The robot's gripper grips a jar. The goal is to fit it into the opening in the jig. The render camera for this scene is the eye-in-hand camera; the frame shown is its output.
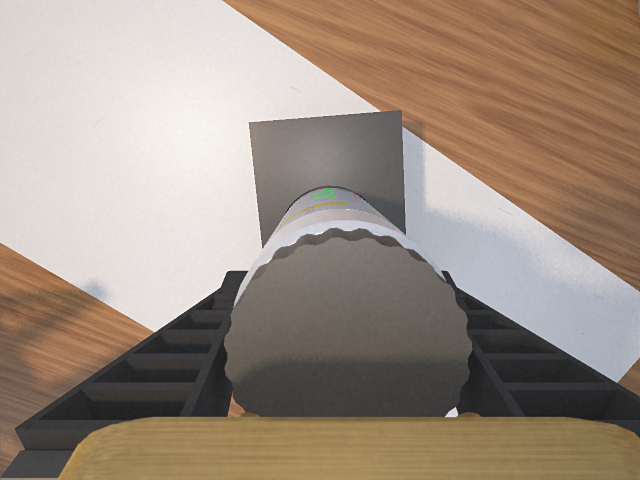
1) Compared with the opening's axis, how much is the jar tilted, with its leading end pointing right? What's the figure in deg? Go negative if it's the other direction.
0

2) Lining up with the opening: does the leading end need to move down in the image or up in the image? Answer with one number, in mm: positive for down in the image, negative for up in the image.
0

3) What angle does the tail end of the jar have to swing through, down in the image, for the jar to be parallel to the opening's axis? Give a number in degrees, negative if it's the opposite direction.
0

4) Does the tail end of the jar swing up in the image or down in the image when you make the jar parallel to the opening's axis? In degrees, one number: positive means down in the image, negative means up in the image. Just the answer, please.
0
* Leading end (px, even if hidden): (330, 238)
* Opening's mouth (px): (330, 236)
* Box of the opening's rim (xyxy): [280, 185, 380, 283]
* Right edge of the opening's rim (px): (380, 236)
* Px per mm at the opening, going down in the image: 1.7
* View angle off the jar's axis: 11°
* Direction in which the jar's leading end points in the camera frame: [0.00, -0.19, 0.98]

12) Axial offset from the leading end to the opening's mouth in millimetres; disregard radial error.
Hard to tell from nearly end-on: probably 0 to 21 mm. A look from the side would settle it.
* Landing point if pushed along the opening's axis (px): (330, 235)
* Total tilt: 0°
